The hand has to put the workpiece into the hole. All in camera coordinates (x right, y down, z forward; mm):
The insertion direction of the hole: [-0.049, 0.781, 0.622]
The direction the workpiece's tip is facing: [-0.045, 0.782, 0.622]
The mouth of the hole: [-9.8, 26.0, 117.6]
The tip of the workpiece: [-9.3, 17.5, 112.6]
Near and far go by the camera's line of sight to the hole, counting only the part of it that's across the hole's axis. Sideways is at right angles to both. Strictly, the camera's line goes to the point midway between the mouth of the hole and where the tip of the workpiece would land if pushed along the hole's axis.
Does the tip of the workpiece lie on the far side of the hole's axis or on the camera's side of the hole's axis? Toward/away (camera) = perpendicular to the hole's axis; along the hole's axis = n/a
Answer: Far side
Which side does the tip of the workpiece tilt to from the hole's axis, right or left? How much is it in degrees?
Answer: 0.2 deg right
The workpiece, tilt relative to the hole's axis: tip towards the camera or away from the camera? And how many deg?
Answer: 0.0 deg
